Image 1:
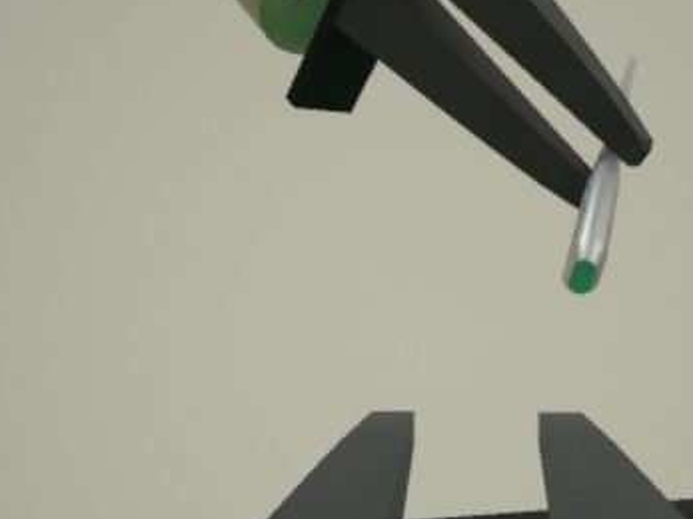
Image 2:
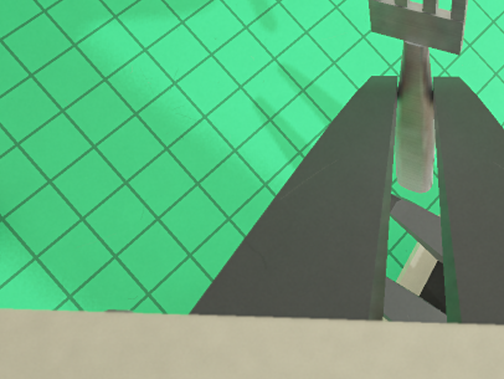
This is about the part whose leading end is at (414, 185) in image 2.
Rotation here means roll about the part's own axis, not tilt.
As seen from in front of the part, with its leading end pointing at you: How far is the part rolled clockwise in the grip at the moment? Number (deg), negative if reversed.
-18.2
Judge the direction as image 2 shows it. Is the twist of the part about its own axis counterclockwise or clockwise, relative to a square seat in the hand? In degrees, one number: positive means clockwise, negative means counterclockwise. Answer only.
18.2
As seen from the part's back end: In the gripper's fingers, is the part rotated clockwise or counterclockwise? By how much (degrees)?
clockwise, 18.2 degrees
